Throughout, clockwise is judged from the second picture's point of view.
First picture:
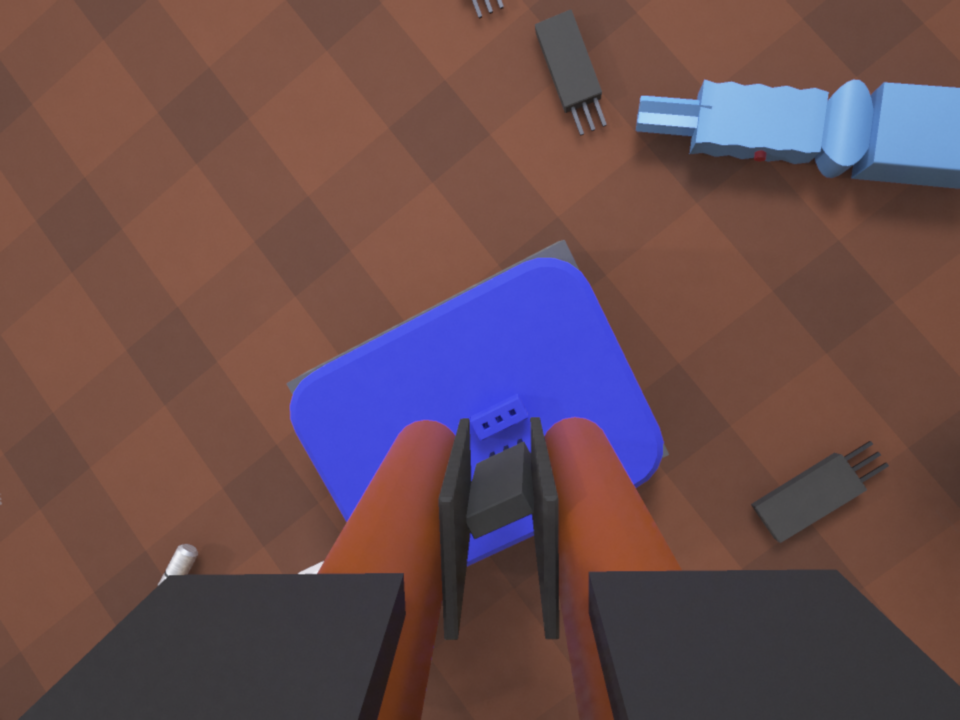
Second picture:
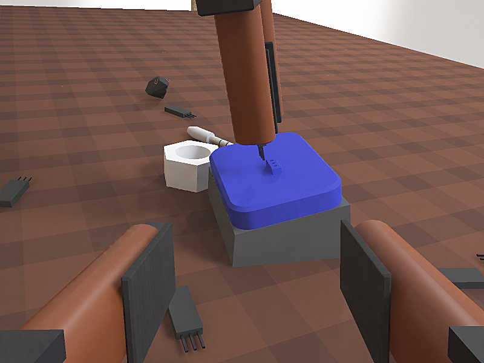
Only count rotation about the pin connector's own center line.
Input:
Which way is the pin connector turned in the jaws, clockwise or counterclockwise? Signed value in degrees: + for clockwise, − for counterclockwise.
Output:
-26

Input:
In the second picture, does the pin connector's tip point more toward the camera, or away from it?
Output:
Away
